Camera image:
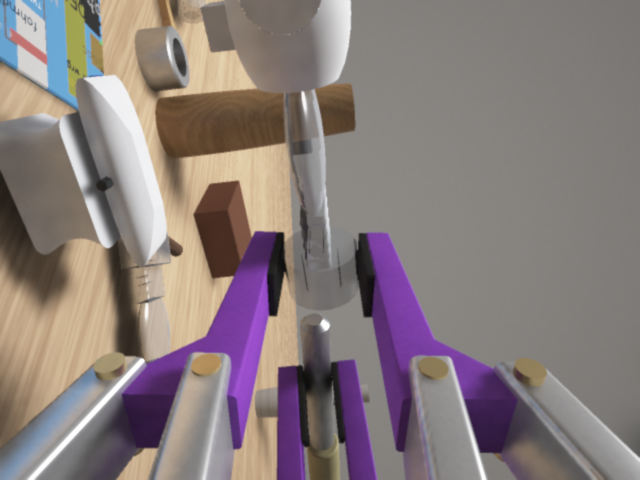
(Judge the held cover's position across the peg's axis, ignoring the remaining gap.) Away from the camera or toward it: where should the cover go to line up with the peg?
Away from it
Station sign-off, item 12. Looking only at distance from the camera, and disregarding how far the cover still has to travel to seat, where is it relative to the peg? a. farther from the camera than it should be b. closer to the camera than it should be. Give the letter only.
b
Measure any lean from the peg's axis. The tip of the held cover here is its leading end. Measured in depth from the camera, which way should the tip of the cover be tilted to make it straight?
Toward the camera
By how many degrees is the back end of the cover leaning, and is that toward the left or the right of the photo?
3.5°, toward the left.
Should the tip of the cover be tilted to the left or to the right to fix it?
The tip should be tilted to the left.
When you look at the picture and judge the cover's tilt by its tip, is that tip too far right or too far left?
The tip is too far right.
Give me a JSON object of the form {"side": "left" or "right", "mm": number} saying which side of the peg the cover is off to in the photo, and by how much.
{"side": "right", "mm": 3.5}
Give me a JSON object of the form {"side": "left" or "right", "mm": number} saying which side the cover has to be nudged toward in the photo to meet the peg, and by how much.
{"side": "left", "mm": 3.5}
